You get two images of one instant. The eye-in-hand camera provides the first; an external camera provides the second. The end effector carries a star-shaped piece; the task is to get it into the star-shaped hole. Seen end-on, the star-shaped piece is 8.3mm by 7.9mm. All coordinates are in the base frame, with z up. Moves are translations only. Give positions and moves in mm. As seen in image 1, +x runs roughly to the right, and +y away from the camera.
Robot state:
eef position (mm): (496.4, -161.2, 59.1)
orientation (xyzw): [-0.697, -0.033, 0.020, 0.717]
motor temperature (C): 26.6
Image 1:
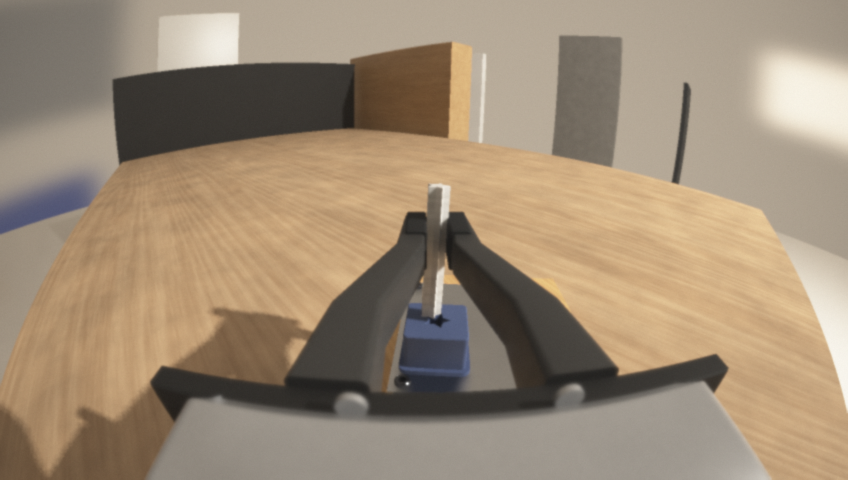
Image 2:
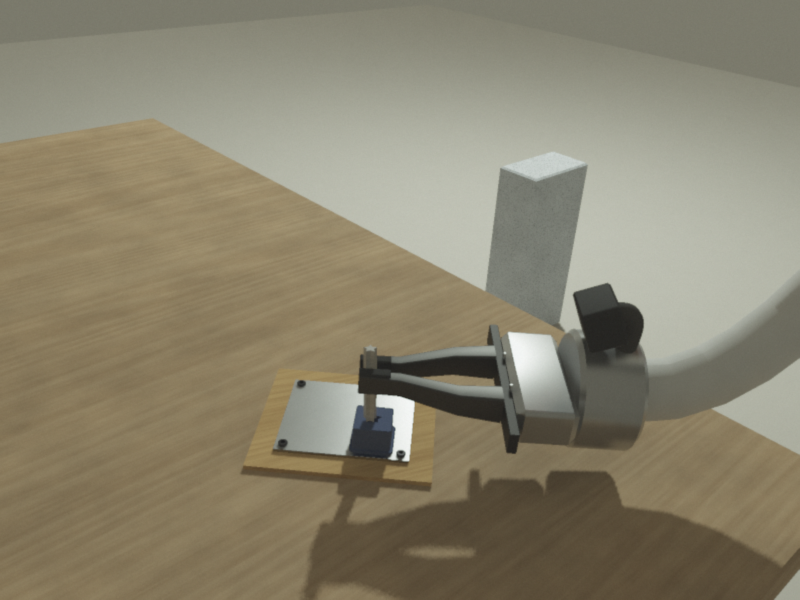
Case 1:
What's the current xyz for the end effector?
(496.4, -161.2, 59.1)
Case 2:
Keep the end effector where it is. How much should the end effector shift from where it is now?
(0.0, 0.0, 0.0)
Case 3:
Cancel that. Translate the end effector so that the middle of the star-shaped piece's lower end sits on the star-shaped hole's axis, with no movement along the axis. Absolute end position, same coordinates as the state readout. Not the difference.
(499.3, -163.3, 59.1)
